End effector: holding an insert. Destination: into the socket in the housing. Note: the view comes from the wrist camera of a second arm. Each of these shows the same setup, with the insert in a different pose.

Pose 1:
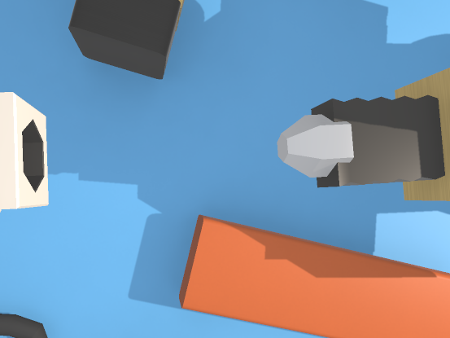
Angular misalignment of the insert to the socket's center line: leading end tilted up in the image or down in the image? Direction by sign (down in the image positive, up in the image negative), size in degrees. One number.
1
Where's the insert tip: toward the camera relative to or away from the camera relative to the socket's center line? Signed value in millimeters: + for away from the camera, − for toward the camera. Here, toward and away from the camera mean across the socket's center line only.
0.0
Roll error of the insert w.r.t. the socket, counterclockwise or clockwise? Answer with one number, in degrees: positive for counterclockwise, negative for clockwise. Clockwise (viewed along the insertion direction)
0
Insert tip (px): (282, 147)
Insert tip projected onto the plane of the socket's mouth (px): (34, 156)

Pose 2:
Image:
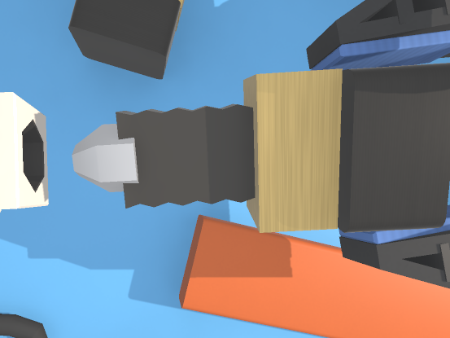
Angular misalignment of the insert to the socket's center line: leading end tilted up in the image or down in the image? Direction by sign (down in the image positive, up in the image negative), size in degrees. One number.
1
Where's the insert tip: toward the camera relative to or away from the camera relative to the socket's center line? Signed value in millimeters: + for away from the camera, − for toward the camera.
-1.4
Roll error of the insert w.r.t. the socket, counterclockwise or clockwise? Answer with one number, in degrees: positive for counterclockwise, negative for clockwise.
14
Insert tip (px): (77, 160)
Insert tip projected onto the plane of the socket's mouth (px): (32, 162)

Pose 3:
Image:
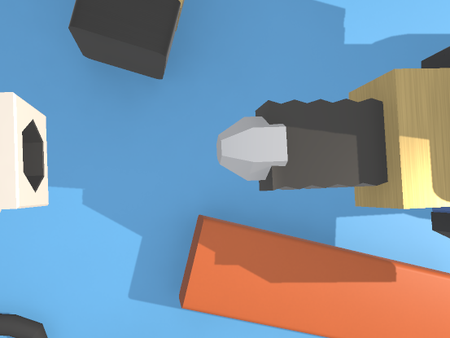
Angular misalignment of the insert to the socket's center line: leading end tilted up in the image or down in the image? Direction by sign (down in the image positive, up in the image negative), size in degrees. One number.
0
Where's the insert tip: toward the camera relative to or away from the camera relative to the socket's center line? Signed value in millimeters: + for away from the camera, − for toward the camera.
0.0
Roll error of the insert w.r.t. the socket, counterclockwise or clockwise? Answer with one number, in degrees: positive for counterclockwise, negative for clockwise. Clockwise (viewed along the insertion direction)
0
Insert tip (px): (219, 149)
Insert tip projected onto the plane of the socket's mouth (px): (34, 155)

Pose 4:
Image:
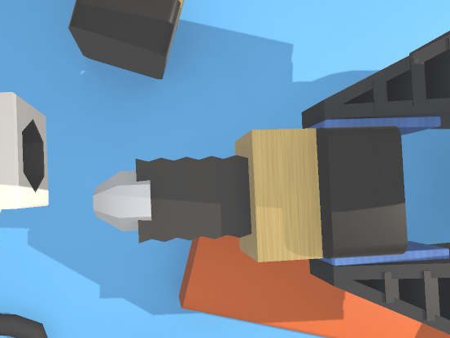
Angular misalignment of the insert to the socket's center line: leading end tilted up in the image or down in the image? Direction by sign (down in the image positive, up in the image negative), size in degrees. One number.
0
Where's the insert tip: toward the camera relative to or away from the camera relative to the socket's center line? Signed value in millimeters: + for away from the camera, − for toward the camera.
8.3
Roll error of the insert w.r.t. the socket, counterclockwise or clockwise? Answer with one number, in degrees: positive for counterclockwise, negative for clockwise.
0
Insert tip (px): (95, 202)
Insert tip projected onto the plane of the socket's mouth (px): (48, 204)

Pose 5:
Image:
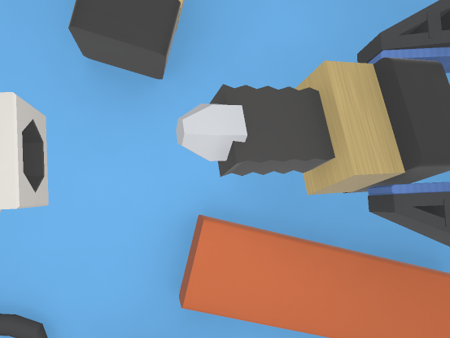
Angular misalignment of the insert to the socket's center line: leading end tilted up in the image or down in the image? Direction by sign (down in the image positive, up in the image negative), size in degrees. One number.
-1
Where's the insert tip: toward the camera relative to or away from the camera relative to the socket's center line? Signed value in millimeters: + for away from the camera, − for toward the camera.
2.5
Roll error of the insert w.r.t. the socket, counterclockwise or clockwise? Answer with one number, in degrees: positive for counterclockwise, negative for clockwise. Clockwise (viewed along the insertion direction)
-14
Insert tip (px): (180, 131)
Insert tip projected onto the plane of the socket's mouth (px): (36, 135)

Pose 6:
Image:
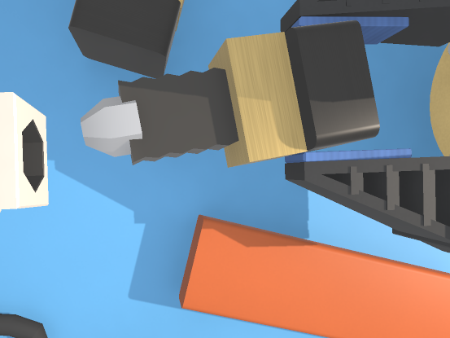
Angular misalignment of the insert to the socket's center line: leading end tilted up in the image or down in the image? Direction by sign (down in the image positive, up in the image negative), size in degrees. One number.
8
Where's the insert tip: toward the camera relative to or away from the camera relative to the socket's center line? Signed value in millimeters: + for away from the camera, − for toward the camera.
9.6
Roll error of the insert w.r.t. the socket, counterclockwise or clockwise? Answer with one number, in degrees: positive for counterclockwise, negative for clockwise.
1
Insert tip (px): (83, 131)
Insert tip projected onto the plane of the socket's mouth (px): (45, 132)
